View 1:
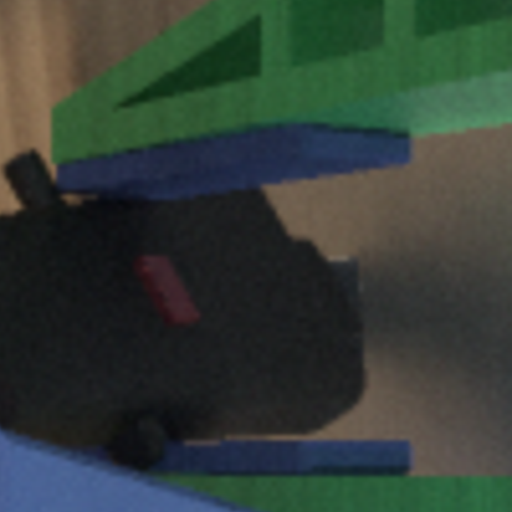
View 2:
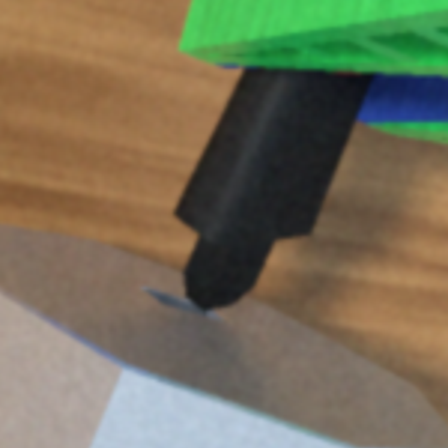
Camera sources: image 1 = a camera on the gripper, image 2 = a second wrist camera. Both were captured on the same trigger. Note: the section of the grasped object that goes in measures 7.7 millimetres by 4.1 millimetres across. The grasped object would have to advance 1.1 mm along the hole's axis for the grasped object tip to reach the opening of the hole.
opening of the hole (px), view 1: x=329, y=323
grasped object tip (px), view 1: x=330, y=298
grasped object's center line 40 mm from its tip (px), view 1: x=37, y=330
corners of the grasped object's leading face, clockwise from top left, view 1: x=299, y=279, x=327, y=259, x=361, y=318, x=333, y=338
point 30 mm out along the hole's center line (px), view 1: x=40, y=304
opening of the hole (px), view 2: x=188, y=305
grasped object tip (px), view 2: x=209, y=302
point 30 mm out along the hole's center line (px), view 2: x=302, y=33
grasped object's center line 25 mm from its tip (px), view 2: x=305, y=85
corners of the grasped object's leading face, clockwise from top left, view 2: x=185, y=298, x=214, y=292, x=232, y=306, x=204, y=311
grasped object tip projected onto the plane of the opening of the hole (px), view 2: x=205, y=312
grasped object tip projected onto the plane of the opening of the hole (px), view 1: x=340, y=299
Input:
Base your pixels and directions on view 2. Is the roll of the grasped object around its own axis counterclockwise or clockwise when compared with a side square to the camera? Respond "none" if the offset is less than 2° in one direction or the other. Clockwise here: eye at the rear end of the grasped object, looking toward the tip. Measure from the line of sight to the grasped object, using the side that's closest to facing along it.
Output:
clockwise
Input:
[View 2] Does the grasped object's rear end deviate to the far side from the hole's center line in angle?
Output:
no
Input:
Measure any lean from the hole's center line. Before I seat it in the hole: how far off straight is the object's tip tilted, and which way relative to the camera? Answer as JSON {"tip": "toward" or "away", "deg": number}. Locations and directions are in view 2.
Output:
{"tip": "away", "deg": 13}
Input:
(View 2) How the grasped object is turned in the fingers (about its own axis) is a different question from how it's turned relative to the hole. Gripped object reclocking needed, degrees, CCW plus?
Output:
-30°
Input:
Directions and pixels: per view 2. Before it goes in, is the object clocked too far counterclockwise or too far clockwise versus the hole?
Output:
counterclockwise
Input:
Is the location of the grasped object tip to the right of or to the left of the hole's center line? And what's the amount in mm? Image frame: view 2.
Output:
right, 2 mm
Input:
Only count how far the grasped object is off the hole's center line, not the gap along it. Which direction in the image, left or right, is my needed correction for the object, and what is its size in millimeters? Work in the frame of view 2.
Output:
Left, 2 mm
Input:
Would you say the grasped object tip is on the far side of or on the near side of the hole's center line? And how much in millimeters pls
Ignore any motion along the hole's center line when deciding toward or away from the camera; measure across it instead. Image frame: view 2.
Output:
0 mm
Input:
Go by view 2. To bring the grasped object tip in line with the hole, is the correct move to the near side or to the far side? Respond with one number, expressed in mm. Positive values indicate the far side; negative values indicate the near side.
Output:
0
